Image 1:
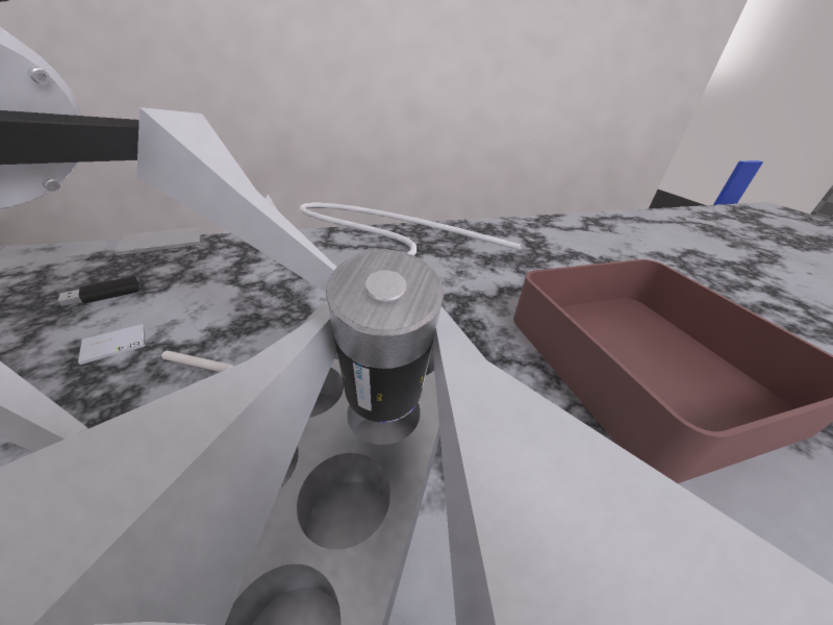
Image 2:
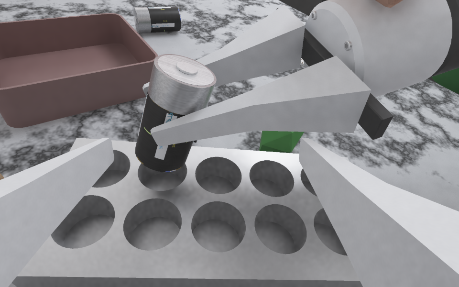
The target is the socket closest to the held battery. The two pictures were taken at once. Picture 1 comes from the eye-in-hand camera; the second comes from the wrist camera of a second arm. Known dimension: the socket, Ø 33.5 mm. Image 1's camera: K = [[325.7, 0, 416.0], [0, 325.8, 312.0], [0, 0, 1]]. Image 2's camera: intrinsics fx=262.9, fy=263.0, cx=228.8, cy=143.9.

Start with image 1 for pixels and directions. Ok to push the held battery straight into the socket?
Not yet. Tilt the held battery's top 15.1 deg to the far side, pivoting on its leading end. Then slide it straight in.
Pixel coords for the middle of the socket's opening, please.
(384, 411)
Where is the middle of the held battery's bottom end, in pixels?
(383, 384)
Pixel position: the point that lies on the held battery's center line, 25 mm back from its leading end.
(384, 353)
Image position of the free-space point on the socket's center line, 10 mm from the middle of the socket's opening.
(384, 397)
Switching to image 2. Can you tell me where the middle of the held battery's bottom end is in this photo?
(161, 153)
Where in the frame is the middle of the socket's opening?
(162, 170)
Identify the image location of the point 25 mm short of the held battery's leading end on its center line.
(170, 123)
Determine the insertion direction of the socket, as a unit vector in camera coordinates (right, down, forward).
[-0.14, 0.70, 0.70]
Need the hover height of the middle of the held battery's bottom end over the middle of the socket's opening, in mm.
18.0
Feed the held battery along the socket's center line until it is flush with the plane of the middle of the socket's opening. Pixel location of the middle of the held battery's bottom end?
(162, 170)
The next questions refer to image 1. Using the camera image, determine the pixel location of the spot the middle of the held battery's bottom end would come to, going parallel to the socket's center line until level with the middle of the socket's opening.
(384, 411)
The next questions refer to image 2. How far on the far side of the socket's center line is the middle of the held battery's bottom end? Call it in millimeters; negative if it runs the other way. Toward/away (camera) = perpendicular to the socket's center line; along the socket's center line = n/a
0.0
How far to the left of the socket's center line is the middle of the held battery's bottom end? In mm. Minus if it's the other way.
+0.2
